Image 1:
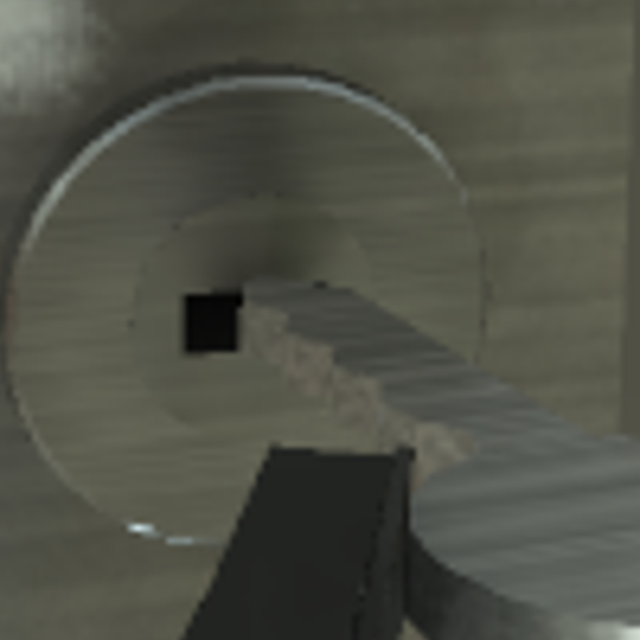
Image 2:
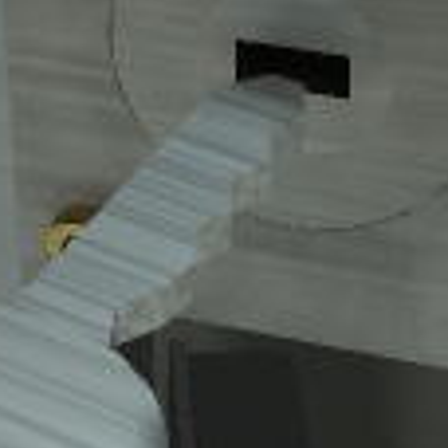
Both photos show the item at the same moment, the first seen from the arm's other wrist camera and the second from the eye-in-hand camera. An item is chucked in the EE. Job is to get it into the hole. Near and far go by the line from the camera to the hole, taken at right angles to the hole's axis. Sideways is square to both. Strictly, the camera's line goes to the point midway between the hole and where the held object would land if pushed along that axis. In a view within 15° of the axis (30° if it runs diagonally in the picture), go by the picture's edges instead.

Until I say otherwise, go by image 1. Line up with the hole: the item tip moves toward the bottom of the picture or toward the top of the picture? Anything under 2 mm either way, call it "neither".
neither
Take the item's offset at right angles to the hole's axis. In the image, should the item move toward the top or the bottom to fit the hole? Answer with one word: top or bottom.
bottom
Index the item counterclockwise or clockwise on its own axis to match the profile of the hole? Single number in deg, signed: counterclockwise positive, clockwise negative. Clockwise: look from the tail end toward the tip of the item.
3
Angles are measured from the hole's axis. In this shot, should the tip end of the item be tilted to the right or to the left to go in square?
It should be tilted to the right.
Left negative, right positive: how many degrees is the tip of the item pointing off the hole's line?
-11°
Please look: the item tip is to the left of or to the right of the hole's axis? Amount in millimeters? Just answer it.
0 mm
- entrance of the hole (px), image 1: x=255, y=318
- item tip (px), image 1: x=260, y=304
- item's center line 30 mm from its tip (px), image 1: x=571, y=505
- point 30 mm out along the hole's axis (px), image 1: x=442, y=543
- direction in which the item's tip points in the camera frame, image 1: [-0.55, -0.29, 0.78]
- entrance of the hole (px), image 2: x=292, y=68
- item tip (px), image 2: x=287, y=96
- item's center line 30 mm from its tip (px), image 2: x=32, y=386
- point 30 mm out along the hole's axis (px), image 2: x=137, y=374
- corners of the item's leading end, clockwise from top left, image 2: x=274, y=74, x=303, y=84, x=301, y=119, x=272, y=109
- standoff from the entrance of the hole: 1 mm
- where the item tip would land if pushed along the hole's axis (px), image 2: x=293, y=85
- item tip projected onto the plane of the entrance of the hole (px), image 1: x=253, y=296
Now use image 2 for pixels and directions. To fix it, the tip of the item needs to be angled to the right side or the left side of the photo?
It needs to be angled to the left side.
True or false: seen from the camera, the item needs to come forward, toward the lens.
True
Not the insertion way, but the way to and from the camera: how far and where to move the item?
1 mm closer to the camera
